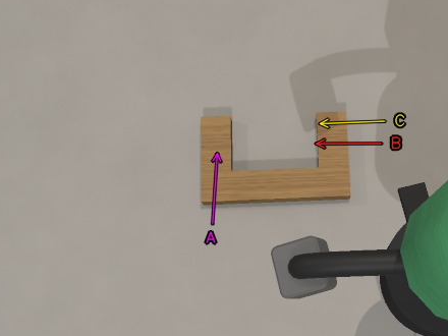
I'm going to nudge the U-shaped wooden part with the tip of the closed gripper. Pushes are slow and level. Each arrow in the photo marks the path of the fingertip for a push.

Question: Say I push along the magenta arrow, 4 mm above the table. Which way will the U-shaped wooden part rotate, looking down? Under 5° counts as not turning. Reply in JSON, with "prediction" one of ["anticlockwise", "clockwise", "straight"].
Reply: {"prediction": "clockwise"}
